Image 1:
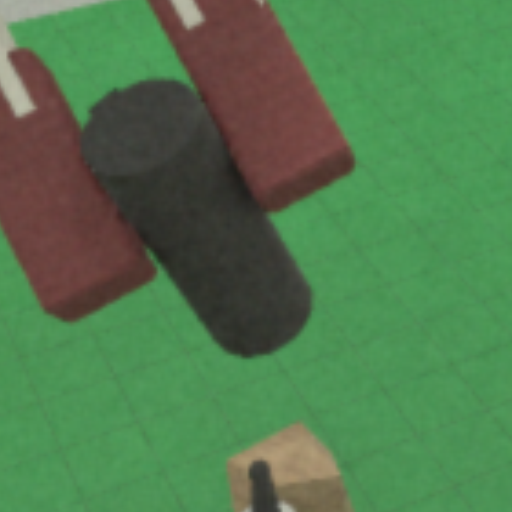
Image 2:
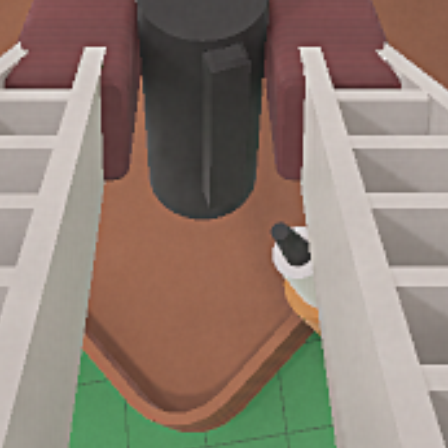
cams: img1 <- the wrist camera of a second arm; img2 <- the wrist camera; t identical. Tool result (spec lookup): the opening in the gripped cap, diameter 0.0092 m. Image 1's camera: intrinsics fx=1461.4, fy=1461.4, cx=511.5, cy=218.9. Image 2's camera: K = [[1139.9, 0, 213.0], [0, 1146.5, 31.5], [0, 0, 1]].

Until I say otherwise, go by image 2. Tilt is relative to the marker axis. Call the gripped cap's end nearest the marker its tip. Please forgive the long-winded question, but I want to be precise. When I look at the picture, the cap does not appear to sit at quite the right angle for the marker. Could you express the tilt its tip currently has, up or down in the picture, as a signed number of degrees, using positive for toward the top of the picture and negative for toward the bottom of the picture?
-10°

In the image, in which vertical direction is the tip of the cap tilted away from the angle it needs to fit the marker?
Down

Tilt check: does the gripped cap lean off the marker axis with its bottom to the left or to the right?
left

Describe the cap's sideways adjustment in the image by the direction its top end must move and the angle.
Left, 18°
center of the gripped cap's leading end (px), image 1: [262, 312]
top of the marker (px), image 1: [259, 466]
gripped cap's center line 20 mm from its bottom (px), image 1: [193, 206]
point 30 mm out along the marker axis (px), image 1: [231, 271]
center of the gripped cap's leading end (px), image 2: [202, 173]
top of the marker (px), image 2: [279, 231]
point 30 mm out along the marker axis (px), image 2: [207, 147]
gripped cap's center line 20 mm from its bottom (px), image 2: [202, 70]
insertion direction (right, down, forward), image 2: [0.31, 0.45, 0.84]
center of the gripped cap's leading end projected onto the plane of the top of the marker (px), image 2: [258, 233]
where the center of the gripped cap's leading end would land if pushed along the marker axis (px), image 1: [281, 459]

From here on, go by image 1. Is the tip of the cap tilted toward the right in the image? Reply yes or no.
yes
